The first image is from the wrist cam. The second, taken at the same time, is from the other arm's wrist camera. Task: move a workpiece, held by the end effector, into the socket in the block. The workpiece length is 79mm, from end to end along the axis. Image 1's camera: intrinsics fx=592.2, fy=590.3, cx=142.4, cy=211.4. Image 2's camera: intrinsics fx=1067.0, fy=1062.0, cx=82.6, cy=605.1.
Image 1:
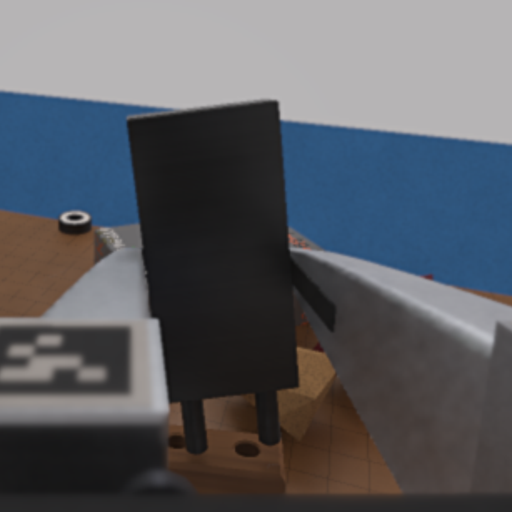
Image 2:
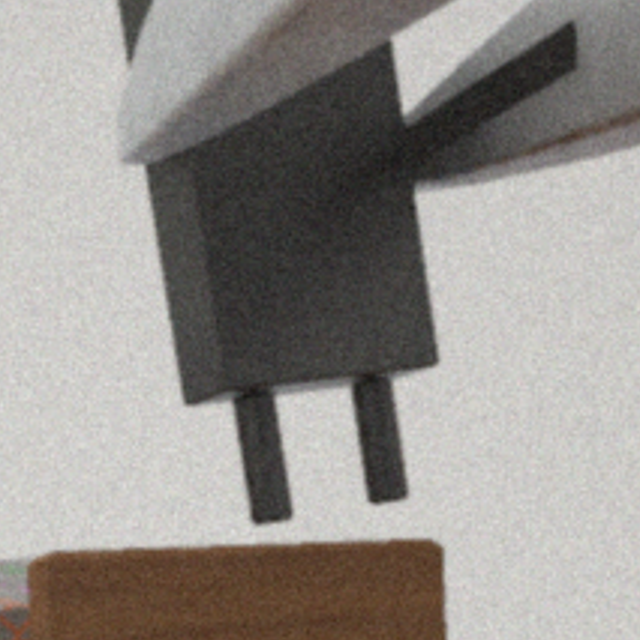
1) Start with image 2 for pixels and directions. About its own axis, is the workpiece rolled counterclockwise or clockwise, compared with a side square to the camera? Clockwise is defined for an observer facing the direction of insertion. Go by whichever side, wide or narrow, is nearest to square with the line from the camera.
counterclockwise
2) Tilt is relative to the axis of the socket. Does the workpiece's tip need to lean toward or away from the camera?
It needs to lean toward the camera.
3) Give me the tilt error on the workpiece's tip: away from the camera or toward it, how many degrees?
Away from the camera, 4°
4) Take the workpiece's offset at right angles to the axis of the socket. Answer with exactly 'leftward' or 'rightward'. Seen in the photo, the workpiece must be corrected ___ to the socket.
leftward
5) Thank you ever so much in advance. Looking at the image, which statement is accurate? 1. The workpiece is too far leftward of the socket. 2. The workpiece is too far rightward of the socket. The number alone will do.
2
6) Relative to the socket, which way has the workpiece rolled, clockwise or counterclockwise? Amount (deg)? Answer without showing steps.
counterclockwise, 11 degrees
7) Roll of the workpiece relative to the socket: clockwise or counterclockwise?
counterclockwise
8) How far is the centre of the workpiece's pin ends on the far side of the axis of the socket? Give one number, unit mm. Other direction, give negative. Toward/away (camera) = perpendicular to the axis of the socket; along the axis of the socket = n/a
-2.4
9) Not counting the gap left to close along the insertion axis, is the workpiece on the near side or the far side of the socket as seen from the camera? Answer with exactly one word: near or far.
near
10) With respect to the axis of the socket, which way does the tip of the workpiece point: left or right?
right
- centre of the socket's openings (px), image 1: (211, 444)
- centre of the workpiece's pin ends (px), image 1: (233, 445)
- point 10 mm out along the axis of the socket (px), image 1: (213, 407)
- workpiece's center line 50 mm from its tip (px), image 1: (212, 242)
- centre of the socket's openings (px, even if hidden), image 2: (279, 545)
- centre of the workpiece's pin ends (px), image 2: (332, 513)
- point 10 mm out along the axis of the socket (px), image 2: (276, 466)
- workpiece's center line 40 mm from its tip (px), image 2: (281, 186)
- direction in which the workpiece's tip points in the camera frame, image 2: [0.17, 0.98, 0.06]
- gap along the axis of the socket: 3.6 mm
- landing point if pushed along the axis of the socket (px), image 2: (333, 542)
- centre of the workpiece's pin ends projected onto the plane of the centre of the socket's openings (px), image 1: (232, 458)
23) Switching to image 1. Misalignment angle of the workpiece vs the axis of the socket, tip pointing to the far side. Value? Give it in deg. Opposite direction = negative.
1
